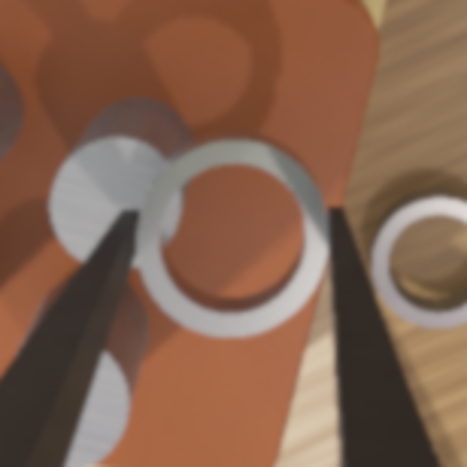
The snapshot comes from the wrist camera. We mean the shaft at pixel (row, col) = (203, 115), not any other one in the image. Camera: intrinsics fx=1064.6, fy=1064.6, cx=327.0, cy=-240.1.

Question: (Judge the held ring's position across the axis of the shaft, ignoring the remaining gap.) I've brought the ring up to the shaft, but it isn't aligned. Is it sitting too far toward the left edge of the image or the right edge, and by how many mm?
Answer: The right edge, 20.7 mm
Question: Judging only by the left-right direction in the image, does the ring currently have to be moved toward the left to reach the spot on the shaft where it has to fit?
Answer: Yes
